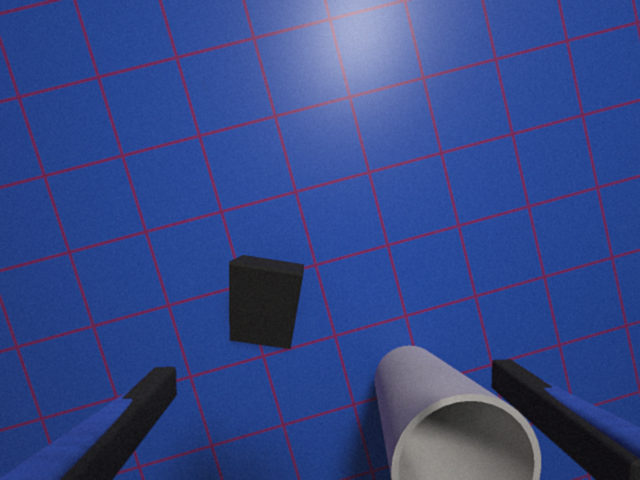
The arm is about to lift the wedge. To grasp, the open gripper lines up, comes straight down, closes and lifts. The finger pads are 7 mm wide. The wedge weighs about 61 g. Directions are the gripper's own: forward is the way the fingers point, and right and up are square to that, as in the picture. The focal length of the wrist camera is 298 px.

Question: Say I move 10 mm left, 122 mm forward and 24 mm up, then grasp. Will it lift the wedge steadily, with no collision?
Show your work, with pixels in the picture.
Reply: Open fingertips: (234, 261) and (376, 260)
Their height above the table: 8 mm
Way in: clear.
The fingers overlap it by 32 mm from their tips.
They only catch its edge, so the first finger pushes it aside.
Answer: No
